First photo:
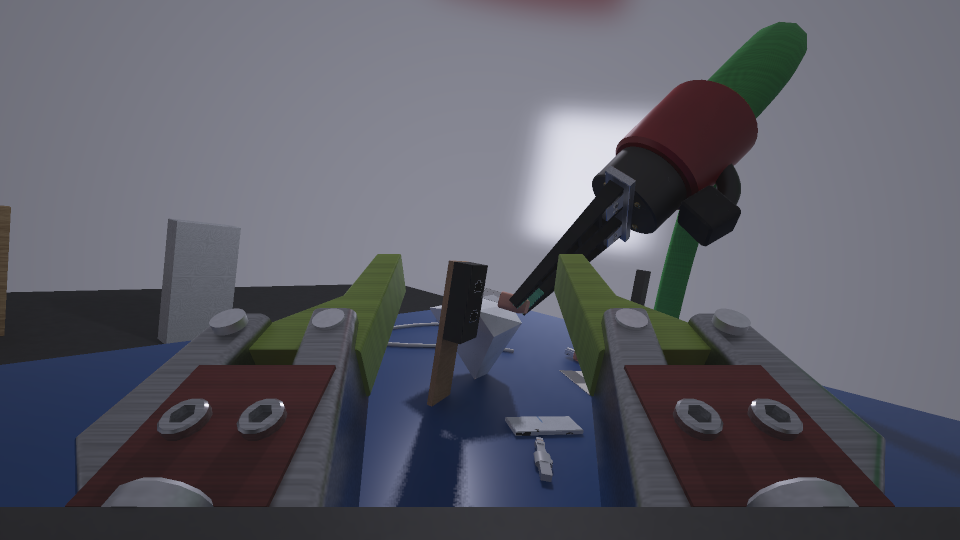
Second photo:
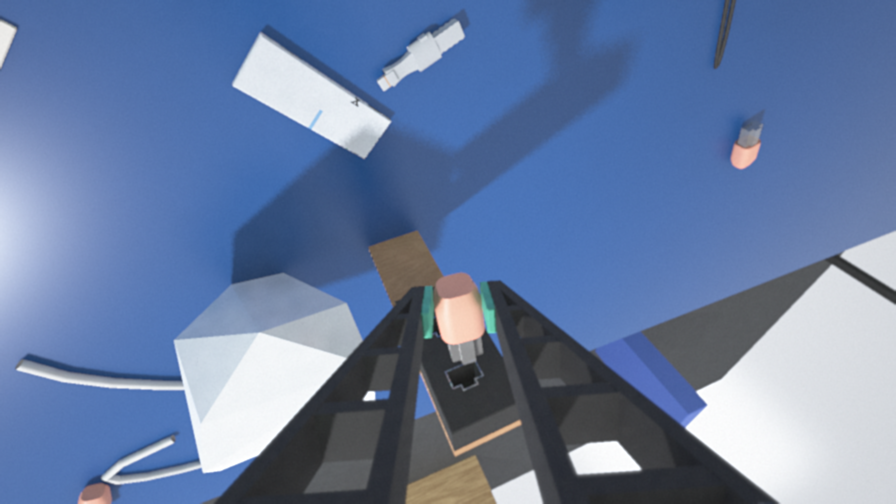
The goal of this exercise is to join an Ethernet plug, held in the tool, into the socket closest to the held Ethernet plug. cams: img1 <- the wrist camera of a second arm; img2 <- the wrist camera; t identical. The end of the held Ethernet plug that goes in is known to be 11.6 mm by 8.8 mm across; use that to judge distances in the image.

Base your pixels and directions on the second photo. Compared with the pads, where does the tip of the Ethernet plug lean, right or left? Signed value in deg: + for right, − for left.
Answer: 3

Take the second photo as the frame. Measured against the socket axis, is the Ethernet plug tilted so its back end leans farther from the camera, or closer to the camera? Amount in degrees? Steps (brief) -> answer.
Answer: If it were straight, the Ethernet plug would be seen about 31° from end-on
It's seen about 34° from end-on
Its back end leans 34 - 31 = 3° farther from the camera, so its tip points closer to the camera
Answer: 3 degrees farther

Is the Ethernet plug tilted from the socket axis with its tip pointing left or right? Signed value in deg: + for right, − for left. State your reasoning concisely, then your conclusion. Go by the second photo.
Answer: Tip at (465, 351)
30 mm back along its center line: (456, 299)
If it were straight, that would be at (462, 302)
The difference has a component of 5.3 px left
At about 3.07 px/mm, that's 5.3 / 3.07 = 1.7 mm
Its back end leans asin(1.7 / 30) = 3° that way, so its tip points right
Answer: 3

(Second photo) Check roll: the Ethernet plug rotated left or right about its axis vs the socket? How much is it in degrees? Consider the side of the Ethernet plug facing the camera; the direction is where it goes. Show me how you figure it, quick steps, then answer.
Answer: Across its tip, its midline runs from (451, 355) to (480, 347)
Matched to the socket, that would run from (451, 357) to (479, 345)
So it's rolled about 10° left
Answer: 10 degrees left

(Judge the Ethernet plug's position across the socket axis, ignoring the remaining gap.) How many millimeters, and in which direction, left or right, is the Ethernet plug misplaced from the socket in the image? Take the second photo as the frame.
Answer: 1.3 mm, right

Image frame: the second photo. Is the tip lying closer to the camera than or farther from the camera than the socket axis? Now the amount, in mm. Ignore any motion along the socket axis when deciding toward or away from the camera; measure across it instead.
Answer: 5.0 mm farther

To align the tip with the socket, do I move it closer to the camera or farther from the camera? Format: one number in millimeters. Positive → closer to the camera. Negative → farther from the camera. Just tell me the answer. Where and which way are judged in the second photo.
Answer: 5.0
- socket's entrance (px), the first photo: (478, 287)
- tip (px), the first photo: (484, 294)
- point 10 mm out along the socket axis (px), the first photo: (489, 289)
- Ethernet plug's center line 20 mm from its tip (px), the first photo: (507, 301)
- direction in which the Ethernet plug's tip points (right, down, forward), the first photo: [-0.90, -0.24, 0.37]
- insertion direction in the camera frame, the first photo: [-0.90, -0.18, 0.41]
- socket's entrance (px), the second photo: (464, 373)
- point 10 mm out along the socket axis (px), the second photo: (463, 360)
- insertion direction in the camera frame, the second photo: [0.07, 0.70, 0.71]
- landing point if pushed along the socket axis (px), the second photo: (466, 361)
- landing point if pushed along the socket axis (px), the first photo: (476, 292)
